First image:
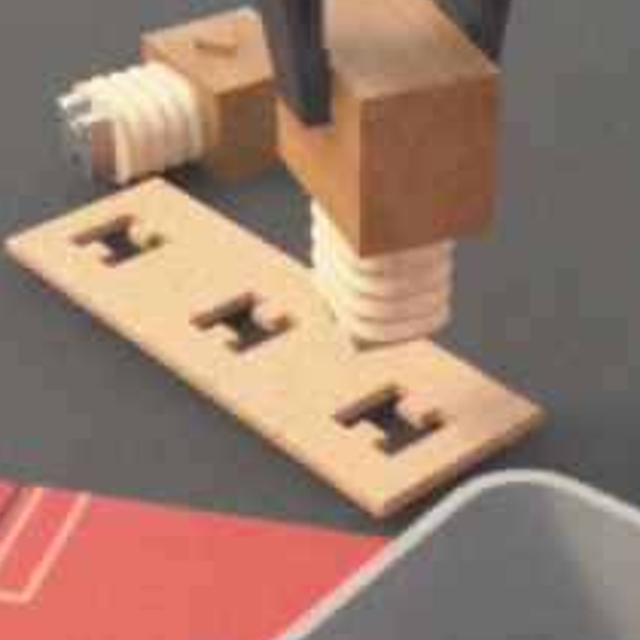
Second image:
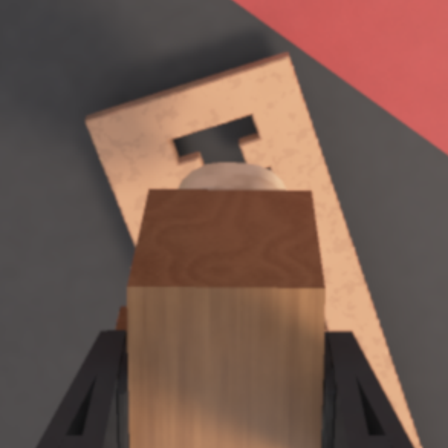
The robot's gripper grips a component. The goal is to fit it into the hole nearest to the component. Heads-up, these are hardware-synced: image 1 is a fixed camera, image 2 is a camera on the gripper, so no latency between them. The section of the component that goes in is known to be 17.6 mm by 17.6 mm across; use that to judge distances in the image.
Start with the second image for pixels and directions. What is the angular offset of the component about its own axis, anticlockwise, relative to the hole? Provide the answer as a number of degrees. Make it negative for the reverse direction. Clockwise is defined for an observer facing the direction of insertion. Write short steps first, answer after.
Across its leading end, its midline runs from (189, 224) to (274, 225)
Matched to the hole, that would run from (192, 237) to (272, 212)
So it's rolled about 19° clockwise
So: -19
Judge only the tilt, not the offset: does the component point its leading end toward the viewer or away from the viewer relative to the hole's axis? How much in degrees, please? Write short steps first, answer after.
Leading end at (232, 224)
50 mm back along its center line: (227, 364)
If it were straight, that would be at (232, 376)
The difference has a component of 11.7 px toward the viewer
At about 5.63 px/mm, that's 11.7 / 5.63 = 2.1 mm
Its rear end leans asin(2.1 / 50) = 2° that way, so its leading end points away from the viewer
So: 2 degrees away
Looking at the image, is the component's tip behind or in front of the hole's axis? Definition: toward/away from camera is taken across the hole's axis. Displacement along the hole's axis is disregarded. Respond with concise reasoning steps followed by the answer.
The second image: leading end at (232, 224), hole at (224, 165)
The first image: leading end at (379, 322), hole at (393, 417)
Let g be the gap along the axis, d the offset away from the second image's camera, and s the offset to the right in the second image
s ≈ 1.7 mm
In the second image it looks 11.6 mm out along the axis: 0.41 g + 0.91 d - 0.01 s = 11.6
In the first image it looks 19.3 mm out along the axis: 0.8 g + 0.55 d - 0.23 s = 19.3
Solving: g = 22.9 mm, d = 2.4 mm
So: behind
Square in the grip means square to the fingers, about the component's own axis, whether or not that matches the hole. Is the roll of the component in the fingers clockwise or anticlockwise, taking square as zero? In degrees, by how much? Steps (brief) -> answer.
Across its leading end, its midline runs from (189, 224) to (274, 225)
Square in the fingers, that would run from (189, 224) to (274, 225)
So it's rolled about 0°
So: 0 degrees
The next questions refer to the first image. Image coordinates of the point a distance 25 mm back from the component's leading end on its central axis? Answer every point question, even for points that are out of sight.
(381, 219)
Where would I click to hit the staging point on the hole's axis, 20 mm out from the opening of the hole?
(392, 338)
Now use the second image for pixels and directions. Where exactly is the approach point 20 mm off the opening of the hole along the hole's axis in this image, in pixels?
(223, 207)
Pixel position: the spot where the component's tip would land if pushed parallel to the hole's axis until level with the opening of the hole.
(232, 175)
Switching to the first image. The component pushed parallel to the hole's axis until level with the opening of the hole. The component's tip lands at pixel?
(381, 413)
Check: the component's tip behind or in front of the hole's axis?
behind
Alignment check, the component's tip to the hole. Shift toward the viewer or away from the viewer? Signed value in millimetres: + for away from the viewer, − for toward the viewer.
-1.5
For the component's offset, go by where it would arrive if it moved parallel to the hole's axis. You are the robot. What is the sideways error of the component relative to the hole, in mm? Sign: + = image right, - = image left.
-2.5 mm
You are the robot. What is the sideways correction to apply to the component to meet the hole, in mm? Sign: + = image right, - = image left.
+2.5 mm
